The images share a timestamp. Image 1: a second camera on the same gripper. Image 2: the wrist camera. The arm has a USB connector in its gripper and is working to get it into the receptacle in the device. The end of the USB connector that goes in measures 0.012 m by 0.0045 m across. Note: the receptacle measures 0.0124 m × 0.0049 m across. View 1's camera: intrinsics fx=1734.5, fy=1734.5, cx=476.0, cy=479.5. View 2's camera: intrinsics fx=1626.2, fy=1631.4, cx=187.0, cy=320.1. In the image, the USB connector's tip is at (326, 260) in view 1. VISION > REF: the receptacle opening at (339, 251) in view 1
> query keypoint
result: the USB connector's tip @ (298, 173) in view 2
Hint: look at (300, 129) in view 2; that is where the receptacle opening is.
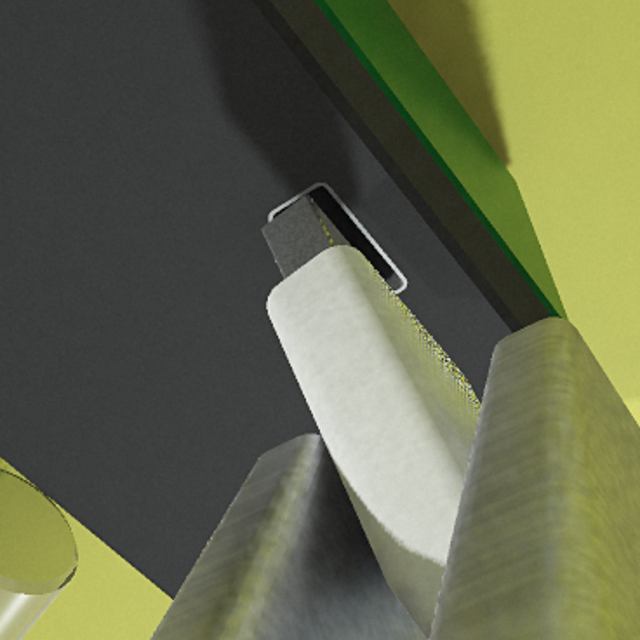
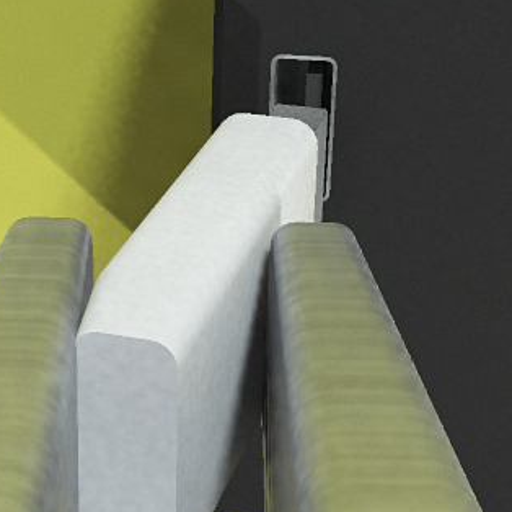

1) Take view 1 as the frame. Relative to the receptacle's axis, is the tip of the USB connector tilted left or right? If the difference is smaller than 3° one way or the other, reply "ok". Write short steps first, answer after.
Tip at (326, 260)
30 mm back along its center line: (446, 495)
If it were straight, that would be at (389, 534)
The difference has a component of 63.9 px right
At about 15.38 px/mm, that's 63.9 / 15.38 = 4.2 mm
Its tail end leans asin(4.2 / 30) = 8° that way, so its tip points left
=> left
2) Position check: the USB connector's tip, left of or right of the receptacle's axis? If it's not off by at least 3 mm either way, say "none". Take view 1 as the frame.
none
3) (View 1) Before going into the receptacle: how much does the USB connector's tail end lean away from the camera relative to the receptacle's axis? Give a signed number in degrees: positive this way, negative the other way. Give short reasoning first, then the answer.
If it were straight, the USB connector would be seen about 37° from end-on
It's seen about 34° from end-on
Its tail end leans 37 - 34 = 3° toward the camera, so its tip points away from the camera
=> -3
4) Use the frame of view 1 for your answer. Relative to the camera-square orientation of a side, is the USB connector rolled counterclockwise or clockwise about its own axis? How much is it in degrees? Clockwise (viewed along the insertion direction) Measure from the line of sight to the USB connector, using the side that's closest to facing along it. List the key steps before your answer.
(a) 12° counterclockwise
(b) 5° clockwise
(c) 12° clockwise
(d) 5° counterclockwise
Across its tip, its midline runs from (303, 277) to (349, 243)
Square to the camera, that would run from (300, 273) to (352, 247)
So it's rolled about 12° counterclockwise
=> a
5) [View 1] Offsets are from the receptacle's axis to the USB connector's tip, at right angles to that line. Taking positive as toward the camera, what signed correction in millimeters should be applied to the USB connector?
-2.3 mm
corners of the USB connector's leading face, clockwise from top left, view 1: (259, 227), (306, 191), (390, 292), (345, 325)
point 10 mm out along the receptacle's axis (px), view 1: (358, 329)
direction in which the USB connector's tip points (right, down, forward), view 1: [-0.32, -0.60, 0.73]
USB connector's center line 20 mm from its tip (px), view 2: (240, 266)
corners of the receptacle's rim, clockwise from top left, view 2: (275, 57), (333, 61), (325, 199), (269, 195)
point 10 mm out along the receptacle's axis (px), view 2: (292, 170)
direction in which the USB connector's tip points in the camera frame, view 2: [0.28, -0.42, 0.86]
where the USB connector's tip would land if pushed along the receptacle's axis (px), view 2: (301, 157)
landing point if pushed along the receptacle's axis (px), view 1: (320, 231)
